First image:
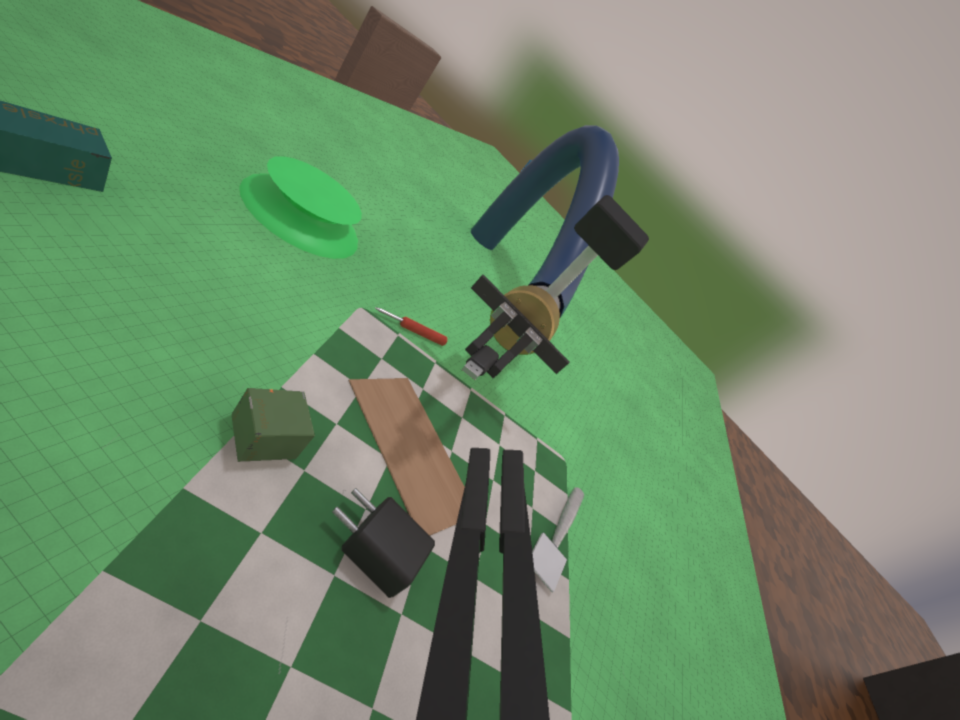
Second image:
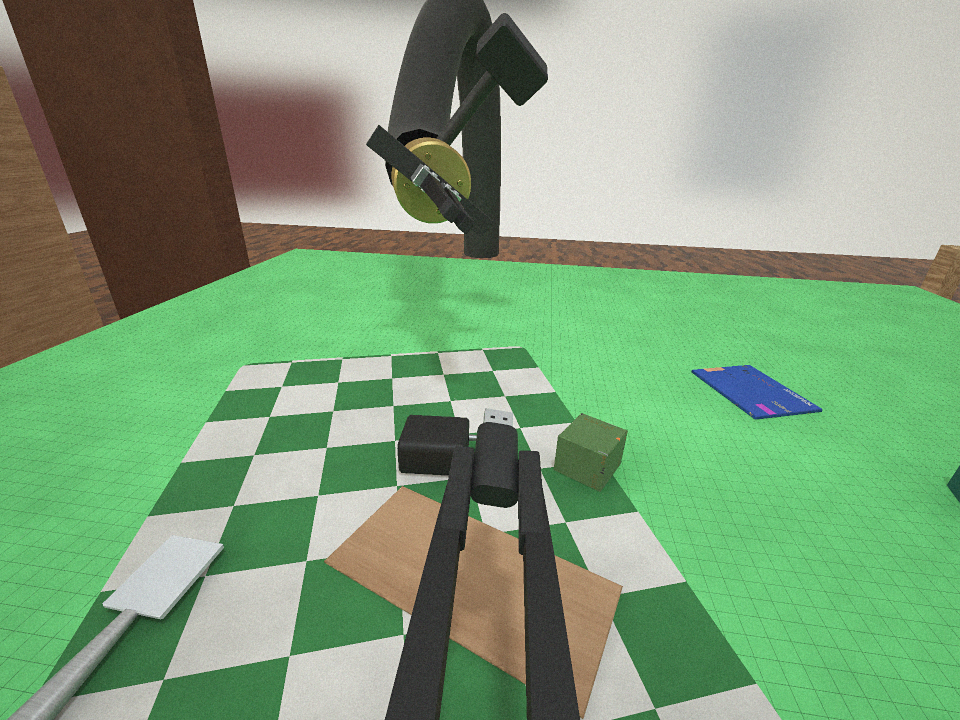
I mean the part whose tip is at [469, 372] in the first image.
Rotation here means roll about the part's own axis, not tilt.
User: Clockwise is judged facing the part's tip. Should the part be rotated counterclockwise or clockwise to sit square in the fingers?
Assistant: clockwise
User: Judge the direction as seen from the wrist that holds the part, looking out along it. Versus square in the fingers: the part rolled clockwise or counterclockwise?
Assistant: clockwise
